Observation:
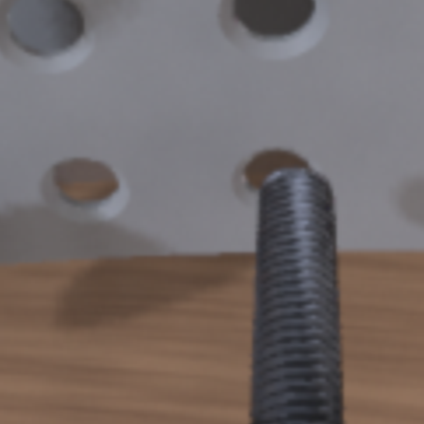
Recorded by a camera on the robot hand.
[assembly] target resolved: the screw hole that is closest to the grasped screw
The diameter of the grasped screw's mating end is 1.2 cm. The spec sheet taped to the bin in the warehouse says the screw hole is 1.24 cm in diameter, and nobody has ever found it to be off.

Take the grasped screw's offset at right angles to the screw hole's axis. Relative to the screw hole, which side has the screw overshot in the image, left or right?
Right

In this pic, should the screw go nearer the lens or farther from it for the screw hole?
Farther

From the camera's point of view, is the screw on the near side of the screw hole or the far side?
The near side.

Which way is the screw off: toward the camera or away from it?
Toward the camera, 10.8 mm.
